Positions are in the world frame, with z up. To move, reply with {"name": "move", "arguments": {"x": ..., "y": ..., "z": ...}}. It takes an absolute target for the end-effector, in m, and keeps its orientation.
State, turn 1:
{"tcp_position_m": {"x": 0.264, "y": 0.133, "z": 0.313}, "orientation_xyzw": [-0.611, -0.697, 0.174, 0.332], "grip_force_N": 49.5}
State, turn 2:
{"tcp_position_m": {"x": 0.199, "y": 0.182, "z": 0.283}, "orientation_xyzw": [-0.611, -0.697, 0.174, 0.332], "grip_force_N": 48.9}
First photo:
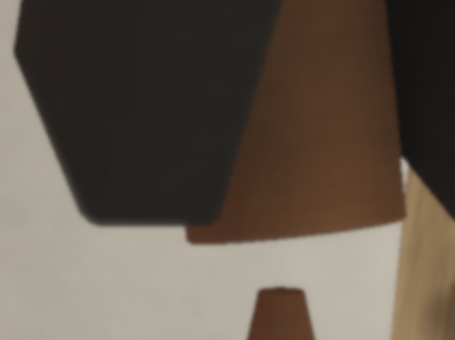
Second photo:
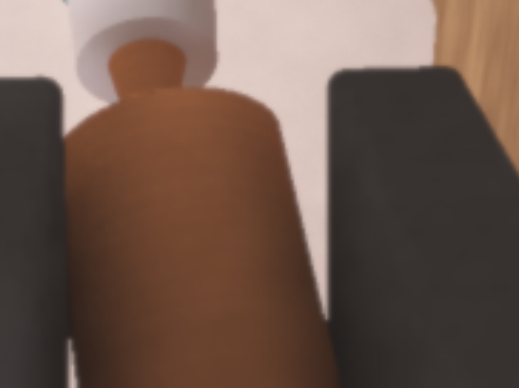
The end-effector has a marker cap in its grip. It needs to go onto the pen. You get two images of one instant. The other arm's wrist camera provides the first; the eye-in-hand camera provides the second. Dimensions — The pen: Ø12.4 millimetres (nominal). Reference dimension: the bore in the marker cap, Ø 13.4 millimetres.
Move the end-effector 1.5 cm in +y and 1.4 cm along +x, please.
{"name": "move", "arguments": {"x": 0.213, "y": 0.197, "z": 0.283}}

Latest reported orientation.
[-0.611, -0.697, 0.174, 0.332]

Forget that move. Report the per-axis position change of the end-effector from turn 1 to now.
{"x": -0.065, "y": 0.049, "z": -0.030}
